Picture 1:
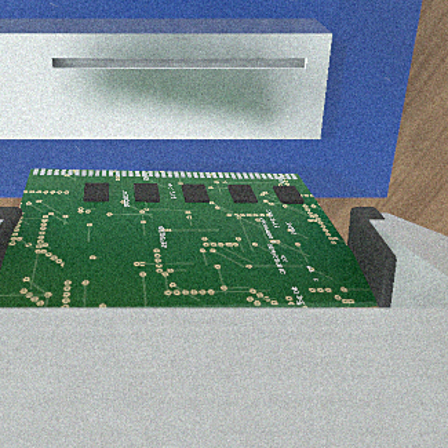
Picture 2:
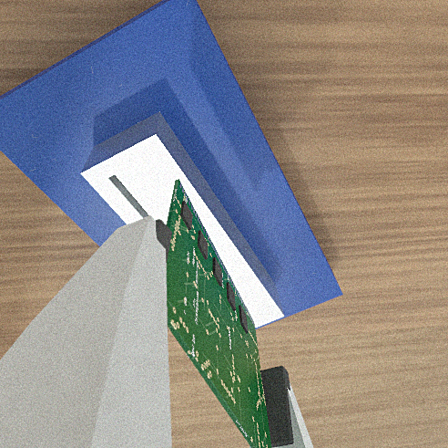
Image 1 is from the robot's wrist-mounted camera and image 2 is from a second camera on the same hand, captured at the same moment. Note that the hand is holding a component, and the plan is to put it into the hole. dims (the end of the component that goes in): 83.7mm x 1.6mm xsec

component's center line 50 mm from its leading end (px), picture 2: (223, 368)
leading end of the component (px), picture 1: (169, 173)
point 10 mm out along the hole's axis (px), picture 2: (162, 252)
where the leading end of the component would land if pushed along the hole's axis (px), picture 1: (171, 138)
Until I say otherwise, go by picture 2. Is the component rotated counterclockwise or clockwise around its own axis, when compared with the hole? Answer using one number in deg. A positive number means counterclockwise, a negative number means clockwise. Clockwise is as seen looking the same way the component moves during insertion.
-5
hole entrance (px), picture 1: (178, 63)
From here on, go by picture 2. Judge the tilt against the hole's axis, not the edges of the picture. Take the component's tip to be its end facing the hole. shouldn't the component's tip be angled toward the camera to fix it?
yes
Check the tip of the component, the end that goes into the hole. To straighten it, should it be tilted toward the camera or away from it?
Toward the camera
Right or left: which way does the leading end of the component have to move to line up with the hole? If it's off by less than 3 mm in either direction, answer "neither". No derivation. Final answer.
left
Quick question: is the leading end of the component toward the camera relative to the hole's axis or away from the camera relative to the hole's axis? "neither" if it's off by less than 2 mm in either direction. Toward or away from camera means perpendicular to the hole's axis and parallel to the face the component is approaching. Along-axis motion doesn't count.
toward
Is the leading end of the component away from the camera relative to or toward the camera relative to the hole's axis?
toward
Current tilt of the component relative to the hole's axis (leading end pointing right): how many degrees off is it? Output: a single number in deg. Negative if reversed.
4
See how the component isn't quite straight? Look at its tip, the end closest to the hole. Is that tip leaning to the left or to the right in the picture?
Right
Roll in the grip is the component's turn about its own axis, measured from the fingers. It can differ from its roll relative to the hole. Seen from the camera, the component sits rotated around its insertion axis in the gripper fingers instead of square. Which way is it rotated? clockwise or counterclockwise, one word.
clockwise
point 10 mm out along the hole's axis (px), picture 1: (178, 72)
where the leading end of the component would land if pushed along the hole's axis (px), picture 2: (215, 218)
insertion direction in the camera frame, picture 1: [0.00, -0.41, 0.91]
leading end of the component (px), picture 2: (219, 258)
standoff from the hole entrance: 27 mm
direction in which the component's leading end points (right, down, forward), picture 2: [-0.05, -0.42, 0.90]
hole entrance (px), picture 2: (163, 237)
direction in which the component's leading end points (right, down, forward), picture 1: [-0.13, -0.41, 0.90]
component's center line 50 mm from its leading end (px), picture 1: (192, 276)
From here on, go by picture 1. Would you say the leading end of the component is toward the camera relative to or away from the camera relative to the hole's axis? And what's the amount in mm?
away, 28 mm
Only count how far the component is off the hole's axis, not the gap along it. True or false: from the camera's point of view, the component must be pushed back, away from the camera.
False
